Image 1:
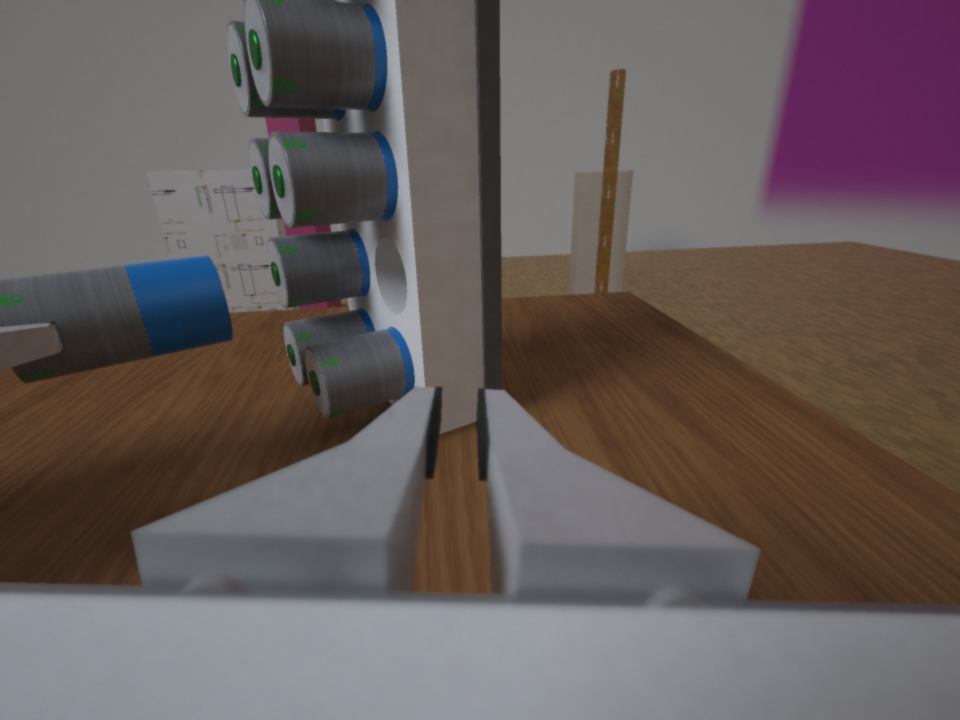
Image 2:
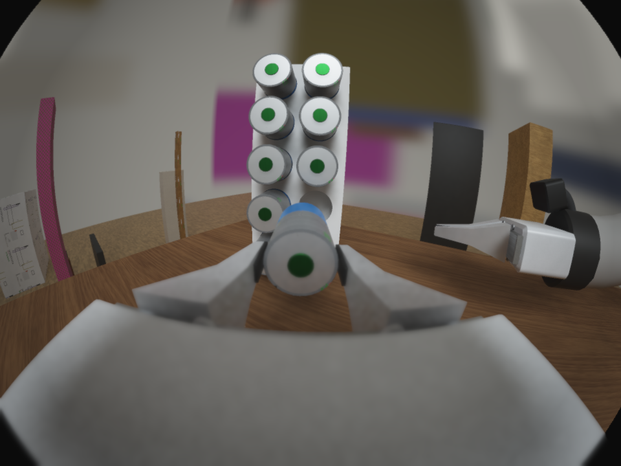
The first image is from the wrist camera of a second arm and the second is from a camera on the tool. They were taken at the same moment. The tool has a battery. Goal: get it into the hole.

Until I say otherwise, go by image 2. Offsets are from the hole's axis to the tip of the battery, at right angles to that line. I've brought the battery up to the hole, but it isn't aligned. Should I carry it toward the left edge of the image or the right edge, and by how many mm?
The right edge, 7.8 mm
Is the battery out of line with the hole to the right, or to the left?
left
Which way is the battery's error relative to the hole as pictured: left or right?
Left
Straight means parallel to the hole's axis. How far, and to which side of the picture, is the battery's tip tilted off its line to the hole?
3.5° to the left
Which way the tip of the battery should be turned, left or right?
It should be turned to the right.
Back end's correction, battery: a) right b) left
b
